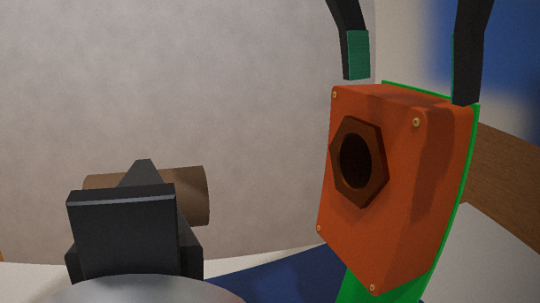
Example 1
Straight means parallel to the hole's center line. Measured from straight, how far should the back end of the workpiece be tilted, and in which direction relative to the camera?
4°, toward the camera
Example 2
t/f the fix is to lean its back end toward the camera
true
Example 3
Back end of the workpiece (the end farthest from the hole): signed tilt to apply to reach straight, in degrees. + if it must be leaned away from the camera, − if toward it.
-4°
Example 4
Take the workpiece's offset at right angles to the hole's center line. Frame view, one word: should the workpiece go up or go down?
up
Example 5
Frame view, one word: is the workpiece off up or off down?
down
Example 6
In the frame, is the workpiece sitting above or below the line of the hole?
Below
